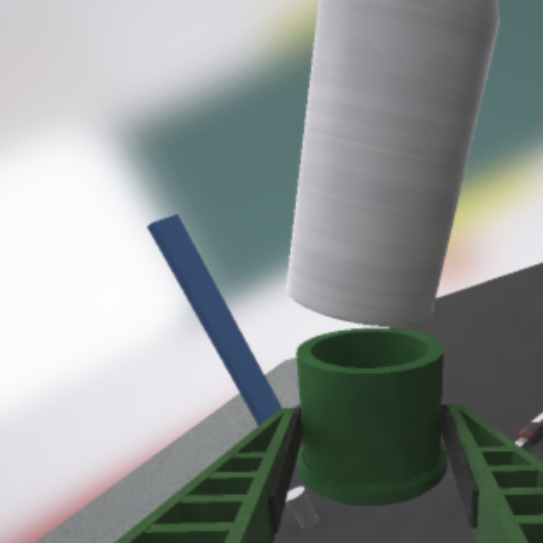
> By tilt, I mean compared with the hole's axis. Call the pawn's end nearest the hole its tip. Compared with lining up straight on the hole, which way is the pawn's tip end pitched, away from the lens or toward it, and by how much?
Away from the lens, 2°
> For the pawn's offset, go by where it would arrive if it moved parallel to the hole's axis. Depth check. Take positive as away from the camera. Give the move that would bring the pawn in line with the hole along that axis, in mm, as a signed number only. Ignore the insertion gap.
+23.9
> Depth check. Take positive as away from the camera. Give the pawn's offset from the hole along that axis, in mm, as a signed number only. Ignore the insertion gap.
-23.9
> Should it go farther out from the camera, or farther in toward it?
Farther out from the camera, 23.9 mm.
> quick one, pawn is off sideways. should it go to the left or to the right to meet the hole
to the right
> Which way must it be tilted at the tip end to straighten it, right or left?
right
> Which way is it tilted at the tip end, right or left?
left
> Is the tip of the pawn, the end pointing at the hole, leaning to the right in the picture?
No
